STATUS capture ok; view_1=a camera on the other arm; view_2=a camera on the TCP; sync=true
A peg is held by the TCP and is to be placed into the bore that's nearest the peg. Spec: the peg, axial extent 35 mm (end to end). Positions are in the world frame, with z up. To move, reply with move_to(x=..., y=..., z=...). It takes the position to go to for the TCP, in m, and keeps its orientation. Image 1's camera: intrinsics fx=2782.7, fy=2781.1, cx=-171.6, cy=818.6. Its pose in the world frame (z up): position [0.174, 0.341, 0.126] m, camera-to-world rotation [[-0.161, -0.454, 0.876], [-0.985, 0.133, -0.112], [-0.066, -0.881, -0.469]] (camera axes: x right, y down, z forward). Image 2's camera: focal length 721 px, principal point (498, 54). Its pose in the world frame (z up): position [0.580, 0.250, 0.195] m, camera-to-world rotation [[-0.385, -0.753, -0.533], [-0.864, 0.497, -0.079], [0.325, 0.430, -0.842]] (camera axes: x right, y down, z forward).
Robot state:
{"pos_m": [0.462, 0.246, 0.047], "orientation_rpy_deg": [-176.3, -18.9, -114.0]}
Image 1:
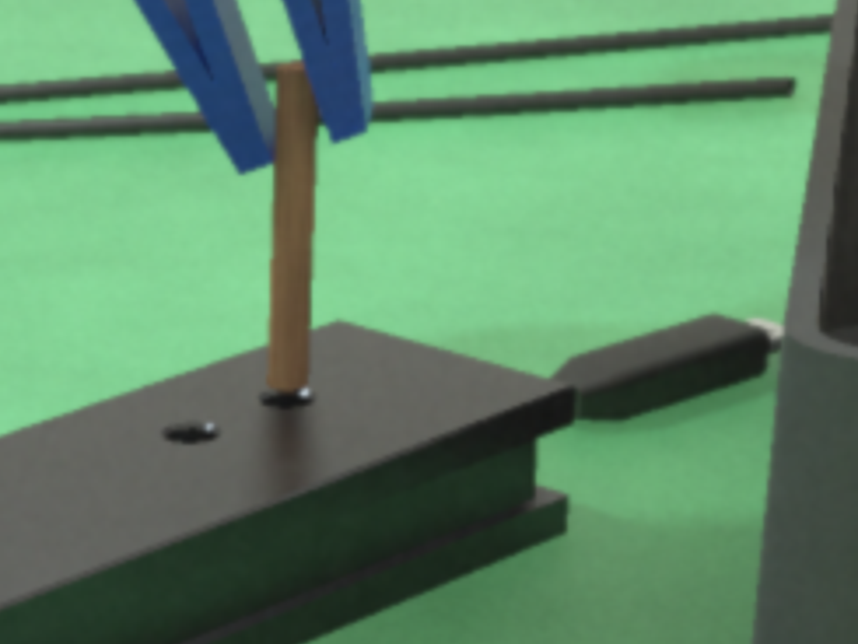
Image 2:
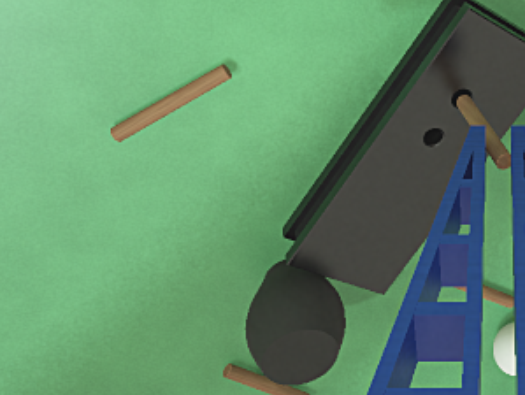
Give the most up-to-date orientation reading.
[-176.3, -18.9, -114.0]
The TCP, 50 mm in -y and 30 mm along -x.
move_to(x=0.432, y=0.196, z=0.047)
